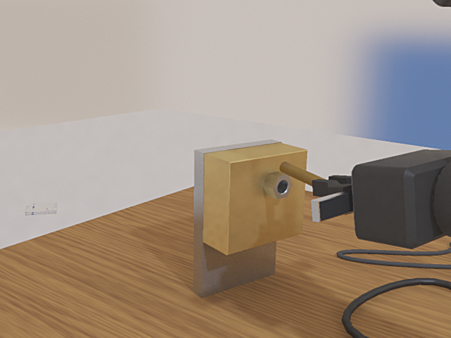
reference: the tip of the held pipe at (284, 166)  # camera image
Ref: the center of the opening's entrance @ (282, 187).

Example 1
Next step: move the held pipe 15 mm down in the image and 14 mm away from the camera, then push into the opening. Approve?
No. Tilt the held pipe's tail end 5.2 deg up in the image and 2.2 deg away from the camera, pivoting on its leading end. Then make that move, and push it straight in.
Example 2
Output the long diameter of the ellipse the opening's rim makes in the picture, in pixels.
14
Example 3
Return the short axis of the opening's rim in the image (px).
10
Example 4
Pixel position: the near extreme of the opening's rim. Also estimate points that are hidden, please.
(278, 185)
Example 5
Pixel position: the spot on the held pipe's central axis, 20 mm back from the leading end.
(300, 174)
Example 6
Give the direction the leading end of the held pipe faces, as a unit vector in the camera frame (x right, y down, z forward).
[-0.54, -0.30, 0.78]
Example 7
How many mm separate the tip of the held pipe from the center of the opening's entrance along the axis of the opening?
8 mm
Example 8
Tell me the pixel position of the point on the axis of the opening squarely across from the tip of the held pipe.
(289, 189)
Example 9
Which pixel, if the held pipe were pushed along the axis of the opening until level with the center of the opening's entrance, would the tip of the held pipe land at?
(277, 164)
